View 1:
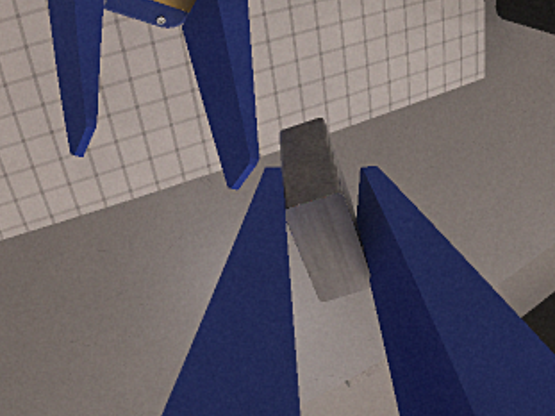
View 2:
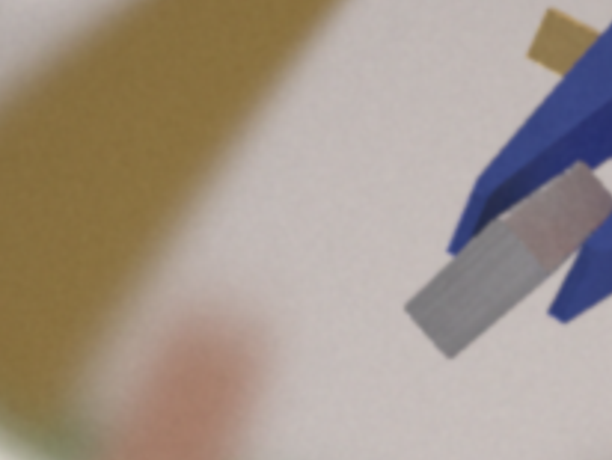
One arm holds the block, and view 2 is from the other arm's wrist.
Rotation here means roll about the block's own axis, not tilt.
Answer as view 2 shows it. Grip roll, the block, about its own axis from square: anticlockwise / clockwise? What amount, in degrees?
Clockwise, 20°
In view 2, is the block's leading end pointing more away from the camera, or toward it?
Toward
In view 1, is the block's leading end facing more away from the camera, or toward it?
Away
